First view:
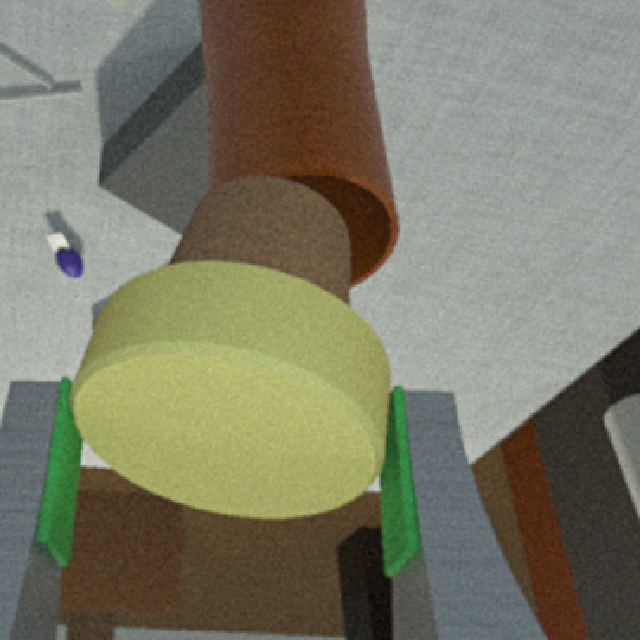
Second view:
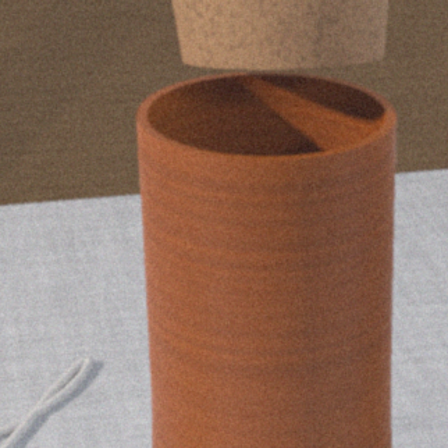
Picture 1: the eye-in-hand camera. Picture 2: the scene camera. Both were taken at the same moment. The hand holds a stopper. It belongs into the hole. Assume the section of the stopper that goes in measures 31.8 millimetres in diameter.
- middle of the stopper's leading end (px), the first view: [268, 241]
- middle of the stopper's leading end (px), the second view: [284, 57]
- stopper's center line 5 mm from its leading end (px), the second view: [282, 21]
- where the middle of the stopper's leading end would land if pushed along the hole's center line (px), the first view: [267, 220]
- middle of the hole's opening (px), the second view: [267, 113]

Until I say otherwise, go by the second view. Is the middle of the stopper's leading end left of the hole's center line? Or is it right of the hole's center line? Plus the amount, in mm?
2.3 mm right

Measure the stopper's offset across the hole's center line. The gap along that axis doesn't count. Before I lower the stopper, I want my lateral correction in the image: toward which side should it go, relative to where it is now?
The left.

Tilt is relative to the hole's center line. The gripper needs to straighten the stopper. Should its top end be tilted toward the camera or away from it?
toward

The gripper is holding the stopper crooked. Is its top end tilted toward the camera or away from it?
away
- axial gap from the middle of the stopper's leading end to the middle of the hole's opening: 5.0 mm

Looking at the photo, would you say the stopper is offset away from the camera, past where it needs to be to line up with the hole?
Yes

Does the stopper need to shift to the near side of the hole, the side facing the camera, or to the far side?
near
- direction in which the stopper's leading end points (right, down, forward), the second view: [0.01, 0.96, 0.27]
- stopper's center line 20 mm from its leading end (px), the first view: [248, 331]
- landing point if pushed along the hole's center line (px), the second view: [284, 92]
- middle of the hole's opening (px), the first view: [302, 242]
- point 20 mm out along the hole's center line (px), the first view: [310, 332]

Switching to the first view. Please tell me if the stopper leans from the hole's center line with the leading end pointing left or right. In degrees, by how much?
11° right

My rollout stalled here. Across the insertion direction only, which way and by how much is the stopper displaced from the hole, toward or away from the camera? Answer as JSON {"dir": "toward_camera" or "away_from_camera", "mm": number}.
{"dir": "toward_camera", "mm": 6.5}

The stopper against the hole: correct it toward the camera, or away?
away
